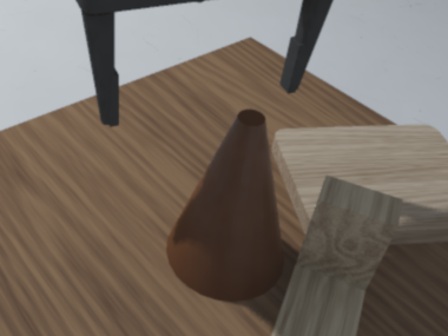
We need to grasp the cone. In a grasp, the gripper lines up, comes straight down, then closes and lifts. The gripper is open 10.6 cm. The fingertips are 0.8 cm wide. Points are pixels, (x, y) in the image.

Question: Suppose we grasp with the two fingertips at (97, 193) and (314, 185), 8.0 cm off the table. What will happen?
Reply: The fingers miss it, and close on air.
